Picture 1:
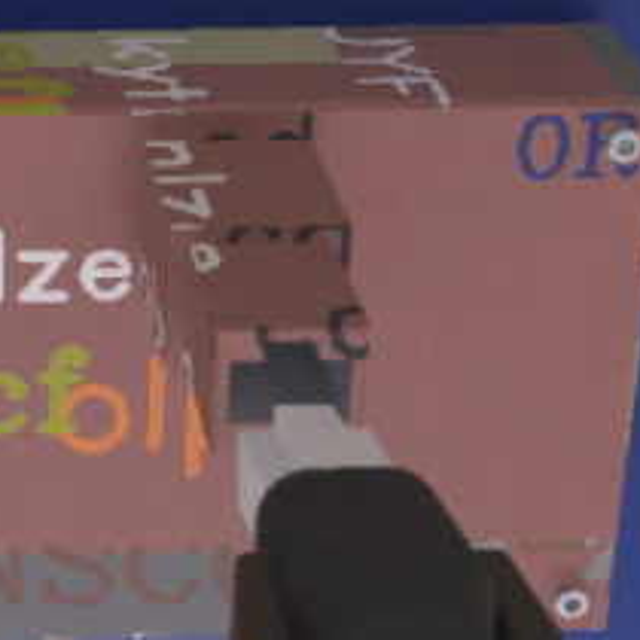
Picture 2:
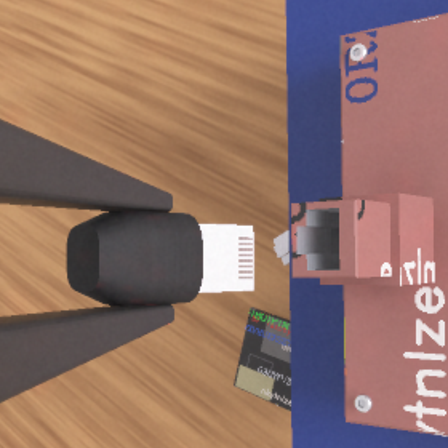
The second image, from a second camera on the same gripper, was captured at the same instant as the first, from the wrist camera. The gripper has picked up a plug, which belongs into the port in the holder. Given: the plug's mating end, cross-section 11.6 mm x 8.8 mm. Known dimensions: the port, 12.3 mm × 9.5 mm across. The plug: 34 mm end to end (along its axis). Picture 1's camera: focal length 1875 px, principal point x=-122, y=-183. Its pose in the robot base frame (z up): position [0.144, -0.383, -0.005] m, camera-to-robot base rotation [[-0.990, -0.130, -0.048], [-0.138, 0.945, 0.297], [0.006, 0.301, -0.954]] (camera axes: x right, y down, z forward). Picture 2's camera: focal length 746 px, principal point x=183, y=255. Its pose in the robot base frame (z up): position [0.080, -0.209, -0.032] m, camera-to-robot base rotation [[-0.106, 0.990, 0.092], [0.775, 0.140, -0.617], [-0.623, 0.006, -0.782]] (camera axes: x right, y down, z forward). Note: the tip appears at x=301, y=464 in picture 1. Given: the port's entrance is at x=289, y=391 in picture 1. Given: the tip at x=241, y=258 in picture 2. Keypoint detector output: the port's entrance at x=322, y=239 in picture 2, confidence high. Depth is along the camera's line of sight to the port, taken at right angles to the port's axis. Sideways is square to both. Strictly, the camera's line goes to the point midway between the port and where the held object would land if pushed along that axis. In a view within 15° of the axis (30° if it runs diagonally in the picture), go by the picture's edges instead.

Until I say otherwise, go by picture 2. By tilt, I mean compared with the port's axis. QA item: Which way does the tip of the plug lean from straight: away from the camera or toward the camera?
The tip leans 12° toward the camera.
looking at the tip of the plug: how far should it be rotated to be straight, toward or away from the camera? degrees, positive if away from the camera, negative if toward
+12°
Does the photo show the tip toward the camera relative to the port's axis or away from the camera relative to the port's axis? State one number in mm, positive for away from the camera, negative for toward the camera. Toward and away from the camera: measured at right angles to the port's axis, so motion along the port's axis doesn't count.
6
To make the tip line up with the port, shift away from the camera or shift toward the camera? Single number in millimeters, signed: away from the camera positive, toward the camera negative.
-6
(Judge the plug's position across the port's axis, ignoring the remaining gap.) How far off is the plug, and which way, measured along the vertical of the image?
4 mm toward the bottom
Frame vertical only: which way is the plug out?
Toward the bottom
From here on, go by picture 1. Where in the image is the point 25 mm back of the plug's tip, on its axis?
x=381, y=611
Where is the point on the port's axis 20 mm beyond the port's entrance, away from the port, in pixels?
x=338, y=524
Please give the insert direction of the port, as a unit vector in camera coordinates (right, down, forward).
[-0.01, -0.30, 0.95]
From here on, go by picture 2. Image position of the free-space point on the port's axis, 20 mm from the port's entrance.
x=269, y=238
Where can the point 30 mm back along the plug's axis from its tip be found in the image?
x=104, y=258
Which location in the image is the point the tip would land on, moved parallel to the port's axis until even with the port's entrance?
x=295, y=257
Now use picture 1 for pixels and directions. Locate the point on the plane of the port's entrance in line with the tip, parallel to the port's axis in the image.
x=257, y=338
